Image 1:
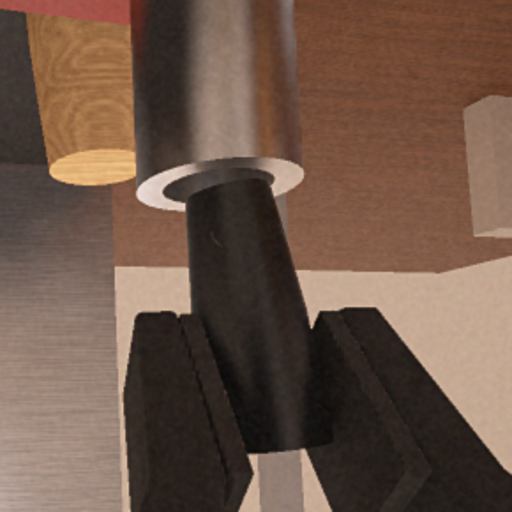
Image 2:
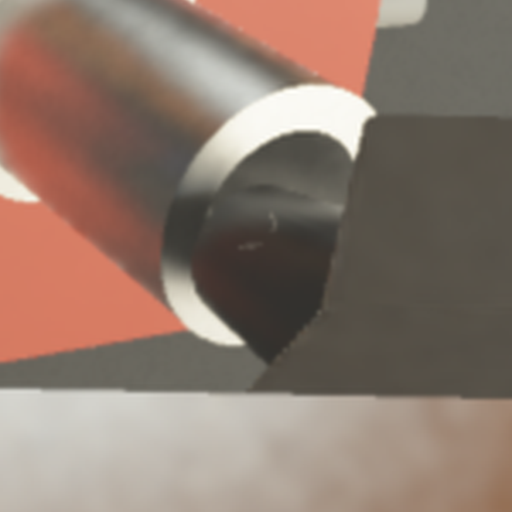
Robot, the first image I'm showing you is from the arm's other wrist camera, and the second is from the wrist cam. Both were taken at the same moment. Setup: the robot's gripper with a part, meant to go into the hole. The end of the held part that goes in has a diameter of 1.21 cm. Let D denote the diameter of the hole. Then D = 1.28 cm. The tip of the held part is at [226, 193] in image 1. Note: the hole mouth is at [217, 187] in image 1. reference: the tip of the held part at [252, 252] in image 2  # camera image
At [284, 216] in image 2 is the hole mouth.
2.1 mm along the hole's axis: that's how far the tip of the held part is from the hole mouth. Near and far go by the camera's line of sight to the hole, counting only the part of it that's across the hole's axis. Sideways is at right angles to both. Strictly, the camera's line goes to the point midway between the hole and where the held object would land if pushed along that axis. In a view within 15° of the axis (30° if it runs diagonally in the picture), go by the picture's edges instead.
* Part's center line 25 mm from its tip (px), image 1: [263, 414]
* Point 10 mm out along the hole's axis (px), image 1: [221, 269]
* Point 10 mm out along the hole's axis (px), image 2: [372, 279]
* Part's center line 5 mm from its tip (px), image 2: [295, 277]
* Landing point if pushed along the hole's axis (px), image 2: [235, 239]
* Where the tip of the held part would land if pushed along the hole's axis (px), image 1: [225, 175]
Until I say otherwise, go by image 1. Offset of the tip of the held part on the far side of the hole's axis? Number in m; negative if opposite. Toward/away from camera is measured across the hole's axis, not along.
-0.004
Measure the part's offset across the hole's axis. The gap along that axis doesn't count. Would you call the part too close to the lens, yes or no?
Yes
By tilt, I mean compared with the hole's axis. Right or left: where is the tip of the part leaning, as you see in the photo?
left
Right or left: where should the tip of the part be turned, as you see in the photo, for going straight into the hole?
right
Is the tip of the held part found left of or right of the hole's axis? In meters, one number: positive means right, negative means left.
0.001
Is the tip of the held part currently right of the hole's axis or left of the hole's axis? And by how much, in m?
Right, 0.001 m
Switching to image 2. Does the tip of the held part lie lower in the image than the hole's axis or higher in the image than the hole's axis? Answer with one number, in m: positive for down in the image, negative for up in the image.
0.003
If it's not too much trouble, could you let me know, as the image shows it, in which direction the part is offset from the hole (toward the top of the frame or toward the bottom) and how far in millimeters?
Toward the bottom of the frame, 3 mm
